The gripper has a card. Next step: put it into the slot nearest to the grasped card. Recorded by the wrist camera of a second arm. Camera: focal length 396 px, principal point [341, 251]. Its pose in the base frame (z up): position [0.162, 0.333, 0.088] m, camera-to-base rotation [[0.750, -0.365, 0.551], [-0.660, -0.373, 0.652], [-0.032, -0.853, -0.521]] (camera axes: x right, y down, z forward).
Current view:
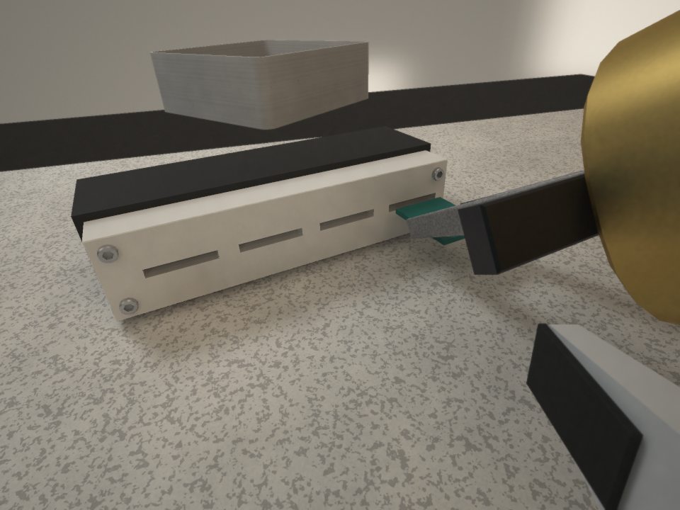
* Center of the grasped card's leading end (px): [418, 204]
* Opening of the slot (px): [412, 202]
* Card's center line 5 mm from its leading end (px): [425, 208]
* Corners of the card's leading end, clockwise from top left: [395, 208], [439, 196], [439, 201], [395, 213]
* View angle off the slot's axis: 44°
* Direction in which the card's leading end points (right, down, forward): [-0.46, -0.45, 0.77]
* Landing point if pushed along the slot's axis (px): [412, 201]
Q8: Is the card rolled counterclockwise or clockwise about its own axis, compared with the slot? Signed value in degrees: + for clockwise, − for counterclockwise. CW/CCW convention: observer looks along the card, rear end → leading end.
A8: 0
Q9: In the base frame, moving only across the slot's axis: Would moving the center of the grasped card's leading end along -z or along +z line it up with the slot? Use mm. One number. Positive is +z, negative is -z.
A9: -0.3
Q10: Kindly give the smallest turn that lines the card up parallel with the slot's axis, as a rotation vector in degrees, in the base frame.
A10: [0, 0, 0]
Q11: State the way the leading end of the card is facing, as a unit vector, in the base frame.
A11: [0.24, 0.97, 0.00]
